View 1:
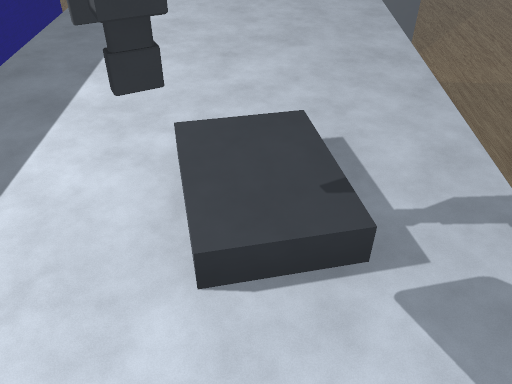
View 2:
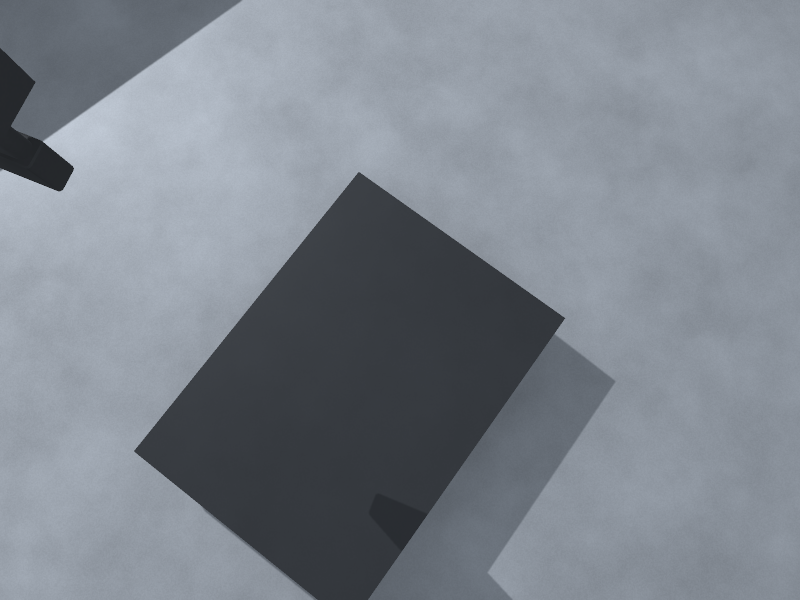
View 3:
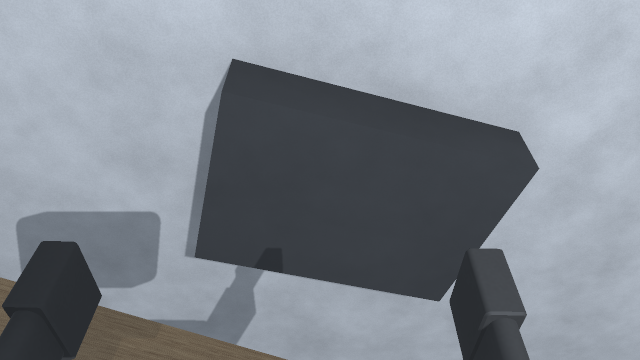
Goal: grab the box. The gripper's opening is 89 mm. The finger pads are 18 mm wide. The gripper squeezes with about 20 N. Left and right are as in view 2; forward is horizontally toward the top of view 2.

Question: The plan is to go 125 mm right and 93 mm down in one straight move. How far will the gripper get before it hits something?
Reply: All the way
